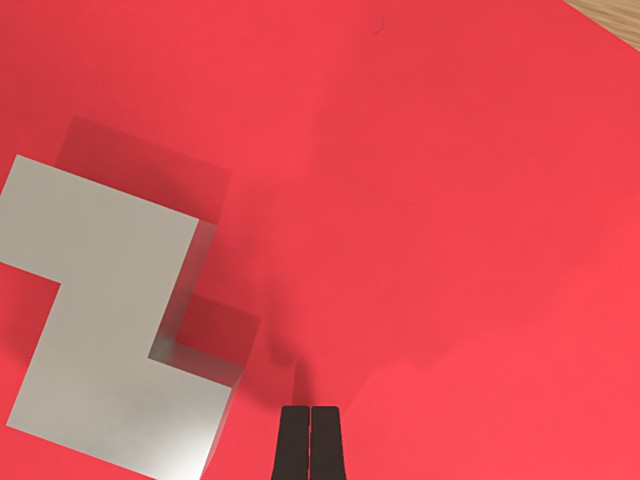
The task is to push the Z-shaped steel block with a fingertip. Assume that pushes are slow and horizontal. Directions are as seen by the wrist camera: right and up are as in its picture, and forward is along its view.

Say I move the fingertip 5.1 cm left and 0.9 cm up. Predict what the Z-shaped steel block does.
It slides, and turns clockwise by about 25° (seen from above).
